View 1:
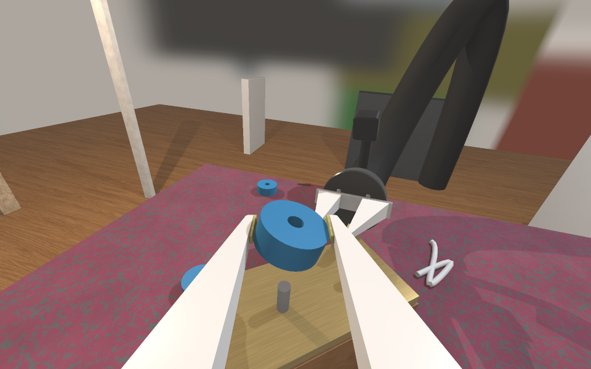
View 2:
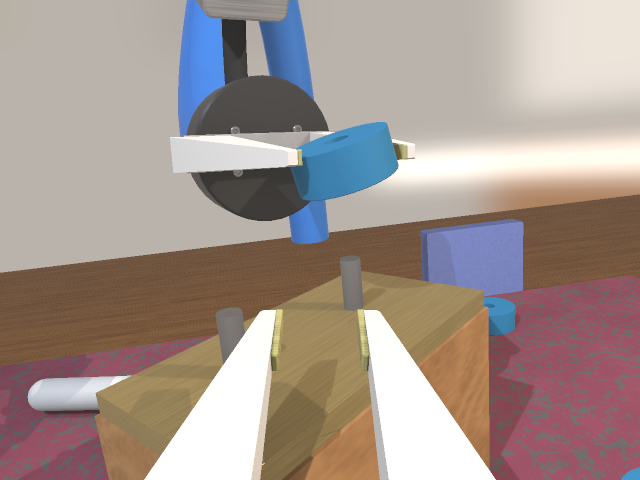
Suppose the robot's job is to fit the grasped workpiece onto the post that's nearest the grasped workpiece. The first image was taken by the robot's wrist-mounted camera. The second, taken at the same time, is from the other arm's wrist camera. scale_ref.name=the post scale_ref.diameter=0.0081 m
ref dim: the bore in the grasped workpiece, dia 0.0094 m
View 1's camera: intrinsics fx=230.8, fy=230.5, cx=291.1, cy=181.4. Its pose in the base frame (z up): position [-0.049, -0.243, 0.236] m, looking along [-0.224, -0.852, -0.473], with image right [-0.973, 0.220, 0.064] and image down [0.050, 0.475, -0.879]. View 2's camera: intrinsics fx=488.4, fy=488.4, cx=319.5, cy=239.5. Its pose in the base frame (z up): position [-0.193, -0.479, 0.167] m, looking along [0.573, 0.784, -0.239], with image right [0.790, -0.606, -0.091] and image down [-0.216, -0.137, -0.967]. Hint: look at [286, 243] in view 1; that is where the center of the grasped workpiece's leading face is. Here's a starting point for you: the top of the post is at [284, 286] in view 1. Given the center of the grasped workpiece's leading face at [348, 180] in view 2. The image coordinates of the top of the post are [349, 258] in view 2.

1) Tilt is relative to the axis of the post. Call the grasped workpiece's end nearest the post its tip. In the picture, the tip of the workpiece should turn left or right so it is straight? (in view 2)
left
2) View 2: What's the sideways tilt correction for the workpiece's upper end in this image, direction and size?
Right, 13°
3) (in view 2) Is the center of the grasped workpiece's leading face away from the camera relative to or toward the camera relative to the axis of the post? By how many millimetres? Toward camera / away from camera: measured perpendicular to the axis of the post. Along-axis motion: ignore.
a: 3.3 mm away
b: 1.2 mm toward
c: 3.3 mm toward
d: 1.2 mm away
c
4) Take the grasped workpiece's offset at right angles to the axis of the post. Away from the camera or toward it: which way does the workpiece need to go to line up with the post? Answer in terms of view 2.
away
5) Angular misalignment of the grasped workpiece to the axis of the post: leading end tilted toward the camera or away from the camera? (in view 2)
away
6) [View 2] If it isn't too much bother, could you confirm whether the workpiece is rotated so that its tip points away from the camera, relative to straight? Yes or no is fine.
Yes
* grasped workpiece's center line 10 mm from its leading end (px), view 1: [292, 230]
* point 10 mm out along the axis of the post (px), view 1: [285, 275]
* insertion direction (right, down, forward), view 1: [-0.06, 0.88, 0.47]
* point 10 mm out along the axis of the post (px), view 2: [348, 234]
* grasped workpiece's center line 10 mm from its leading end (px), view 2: [340, 155]
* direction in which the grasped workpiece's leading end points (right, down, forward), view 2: [0.31, 0.89, 0.33]
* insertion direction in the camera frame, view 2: [0.09, 0.97, 0.24]
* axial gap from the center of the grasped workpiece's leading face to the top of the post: 31.5 mm
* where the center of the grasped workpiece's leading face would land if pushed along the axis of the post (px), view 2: [354, 260]
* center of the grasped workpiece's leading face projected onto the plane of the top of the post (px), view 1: [284, 280]
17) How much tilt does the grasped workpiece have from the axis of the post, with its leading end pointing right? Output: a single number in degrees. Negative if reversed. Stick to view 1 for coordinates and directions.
-14
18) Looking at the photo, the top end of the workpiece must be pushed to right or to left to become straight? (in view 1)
left
